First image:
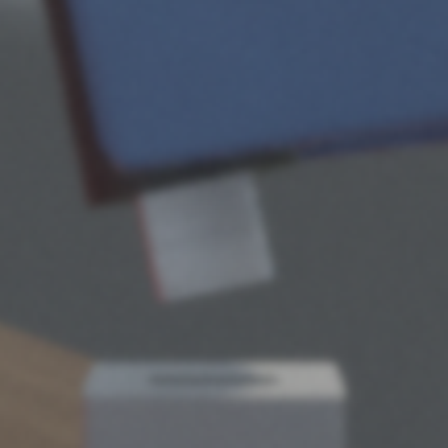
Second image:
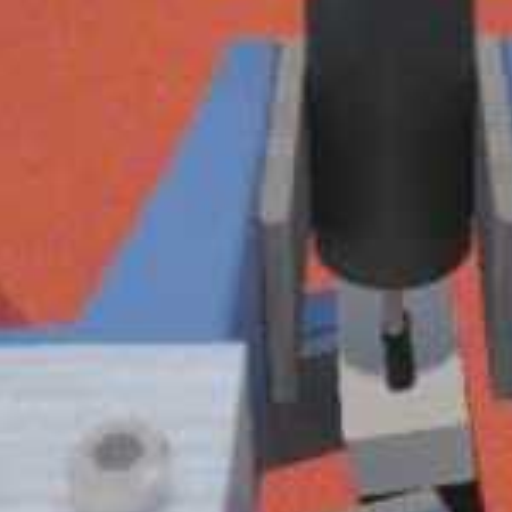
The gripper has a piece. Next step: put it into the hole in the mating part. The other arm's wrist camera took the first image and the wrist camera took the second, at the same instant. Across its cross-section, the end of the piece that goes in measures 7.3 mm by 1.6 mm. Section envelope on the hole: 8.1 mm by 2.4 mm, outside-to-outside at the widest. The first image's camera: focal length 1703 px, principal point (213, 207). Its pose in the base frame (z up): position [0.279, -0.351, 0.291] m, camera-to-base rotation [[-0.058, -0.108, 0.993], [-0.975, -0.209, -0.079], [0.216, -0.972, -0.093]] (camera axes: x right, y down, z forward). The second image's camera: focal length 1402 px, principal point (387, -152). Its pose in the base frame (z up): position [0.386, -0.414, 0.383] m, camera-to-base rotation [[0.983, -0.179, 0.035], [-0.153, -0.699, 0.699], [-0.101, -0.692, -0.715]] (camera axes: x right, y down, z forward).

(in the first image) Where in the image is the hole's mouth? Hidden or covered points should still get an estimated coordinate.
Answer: (213, 379)
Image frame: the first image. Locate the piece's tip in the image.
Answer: (216, 289)
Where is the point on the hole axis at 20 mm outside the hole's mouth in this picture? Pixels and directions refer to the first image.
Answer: (213, 61)
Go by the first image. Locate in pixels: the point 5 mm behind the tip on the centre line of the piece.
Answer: (198, 211)
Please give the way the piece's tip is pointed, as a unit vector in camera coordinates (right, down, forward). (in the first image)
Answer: [0.22, 0.98, -0.03]
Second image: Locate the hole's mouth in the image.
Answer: (397, 348)
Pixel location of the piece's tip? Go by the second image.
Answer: (393, 304)
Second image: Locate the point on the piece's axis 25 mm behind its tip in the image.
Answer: (390, 30)
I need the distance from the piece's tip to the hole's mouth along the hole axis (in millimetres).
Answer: 6 mm
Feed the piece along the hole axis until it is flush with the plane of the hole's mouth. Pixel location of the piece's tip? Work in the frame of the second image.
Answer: (402, 349)
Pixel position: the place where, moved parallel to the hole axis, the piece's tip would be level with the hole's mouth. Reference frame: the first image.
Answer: (216, 378)
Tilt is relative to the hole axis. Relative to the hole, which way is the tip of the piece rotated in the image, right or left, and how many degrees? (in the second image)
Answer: Left, 9 degrees
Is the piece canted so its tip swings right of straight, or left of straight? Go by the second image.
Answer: Left
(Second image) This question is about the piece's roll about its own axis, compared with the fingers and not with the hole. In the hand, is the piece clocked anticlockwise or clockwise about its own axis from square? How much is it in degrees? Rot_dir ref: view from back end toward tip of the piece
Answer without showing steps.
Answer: 0°
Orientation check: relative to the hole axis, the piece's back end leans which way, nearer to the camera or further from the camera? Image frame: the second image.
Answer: Further
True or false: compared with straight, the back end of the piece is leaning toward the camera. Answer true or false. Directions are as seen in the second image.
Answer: false
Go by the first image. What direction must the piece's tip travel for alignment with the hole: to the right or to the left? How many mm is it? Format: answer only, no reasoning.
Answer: 0 mm
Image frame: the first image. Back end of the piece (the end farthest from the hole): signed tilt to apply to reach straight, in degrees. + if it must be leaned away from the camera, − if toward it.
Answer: -8°
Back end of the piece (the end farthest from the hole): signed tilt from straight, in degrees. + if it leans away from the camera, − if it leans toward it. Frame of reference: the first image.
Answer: 8°
